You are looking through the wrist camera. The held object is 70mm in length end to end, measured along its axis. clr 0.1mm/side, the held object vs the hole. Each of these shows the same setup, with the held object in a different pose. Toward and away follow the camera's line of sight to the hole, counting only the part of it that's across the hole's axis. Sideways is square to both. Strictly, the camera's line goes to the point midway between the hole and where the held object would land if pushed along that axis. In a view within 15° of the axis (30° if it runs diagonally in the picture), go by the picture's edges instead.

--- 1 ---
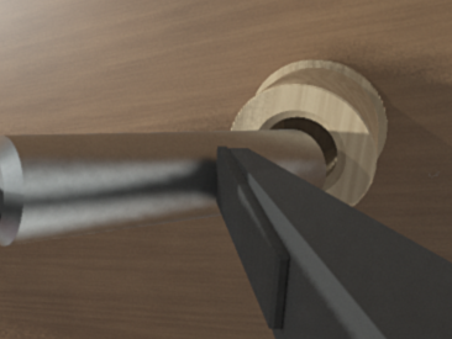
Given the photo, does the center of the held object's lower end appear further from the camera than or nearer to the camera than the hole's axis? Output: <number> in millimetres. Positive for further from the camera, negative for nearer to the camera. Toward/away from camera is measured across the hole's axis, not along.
1.1
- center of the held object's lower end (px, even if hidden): (299, 165)

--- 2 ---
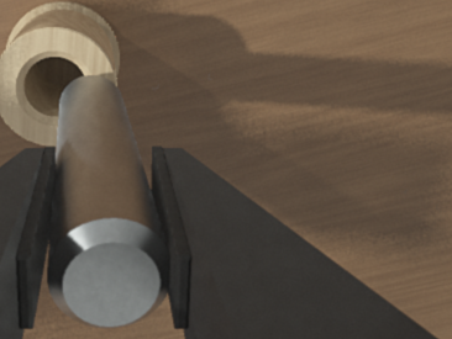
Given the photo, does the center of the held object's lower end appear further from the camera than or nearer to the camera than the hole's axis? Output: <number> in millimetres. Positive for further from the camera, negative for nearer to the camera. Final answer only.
1.9
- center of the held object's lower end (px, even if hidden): (91, 103)

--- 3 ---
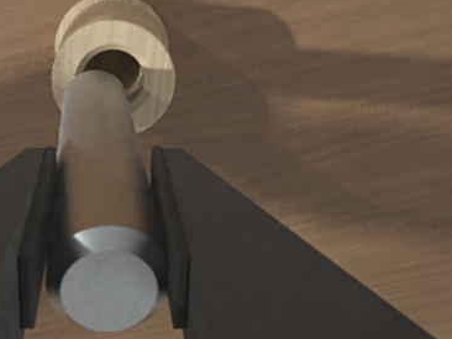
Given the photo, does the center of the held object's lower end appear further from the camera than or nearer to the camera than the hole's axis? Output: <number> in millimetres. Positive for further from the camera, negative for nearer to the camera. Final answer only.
3.4
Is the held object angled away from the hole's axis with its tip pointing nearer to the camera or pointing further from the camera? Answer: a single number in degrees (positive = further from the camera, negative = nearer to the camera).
0
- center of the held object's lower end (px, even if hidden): (95, 98)

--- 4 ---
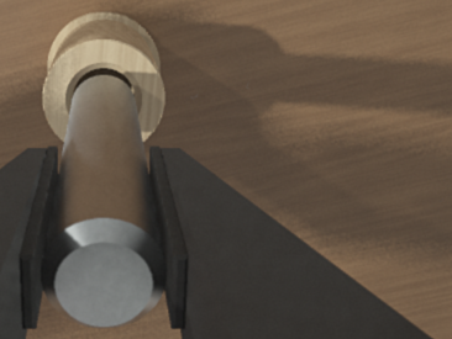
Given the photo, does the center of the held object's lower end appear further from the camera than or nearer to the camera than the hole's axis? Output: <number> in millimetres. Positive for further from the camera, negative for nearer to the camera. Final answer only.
0.0
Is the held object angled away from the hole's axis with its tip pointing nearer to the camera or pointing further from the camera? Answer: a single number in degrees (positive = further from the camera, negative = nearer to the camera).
0
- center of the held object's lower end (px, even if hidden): (103, 103)

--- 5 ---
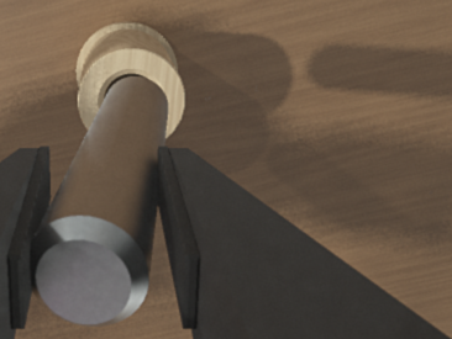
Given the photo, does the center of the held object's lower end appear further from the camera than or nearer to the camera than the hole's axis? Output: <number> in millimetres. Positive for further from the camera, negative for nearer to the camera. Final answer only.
-5.8
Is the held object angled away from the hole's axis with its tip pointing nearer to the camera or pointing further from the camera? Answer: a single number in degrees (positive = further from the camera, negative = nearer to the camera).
2
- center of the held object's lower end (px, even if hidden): (137, 104)

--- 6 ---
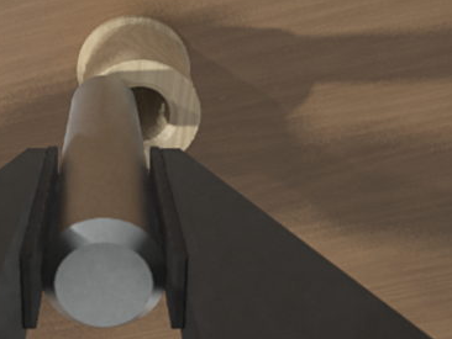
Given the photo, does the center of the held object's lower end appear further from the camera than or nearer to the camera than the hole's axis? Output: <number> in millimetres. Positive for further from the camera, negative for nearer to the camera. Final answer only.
-5.8
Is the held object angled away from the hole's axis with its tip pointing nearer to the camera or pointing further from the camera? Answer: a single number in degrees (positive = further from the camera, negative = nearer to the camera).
7
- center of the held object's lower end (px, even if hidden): (103, 103)

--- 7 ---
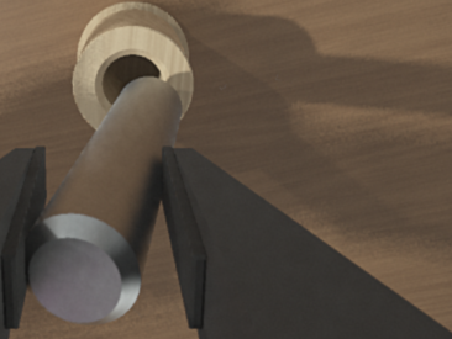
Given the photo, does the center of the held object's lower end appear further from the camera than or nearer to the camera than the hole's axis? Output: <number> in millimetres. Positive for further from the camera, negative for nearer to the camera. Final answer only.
3.4
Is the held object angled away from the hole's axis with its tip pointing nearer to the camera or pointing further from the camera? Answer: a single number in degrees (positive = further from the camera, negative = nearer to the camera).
1
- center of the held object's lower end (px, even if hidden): (150, 105)

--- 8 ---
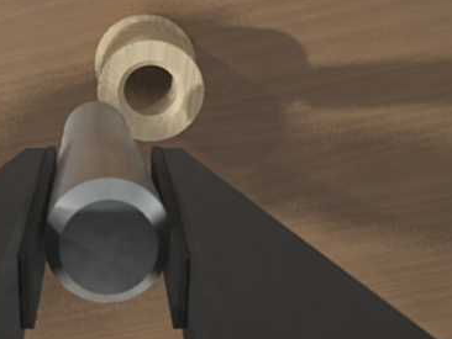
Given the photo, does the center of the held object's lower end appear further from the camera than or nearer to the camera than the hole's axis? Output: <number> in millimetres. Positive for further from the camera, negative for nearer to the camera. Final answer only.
1.6
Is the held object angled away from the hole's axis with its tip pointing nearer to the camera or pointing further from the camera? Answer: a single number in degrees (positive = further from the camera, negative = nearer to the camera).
10
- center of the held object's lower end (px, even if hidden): (96, 131)
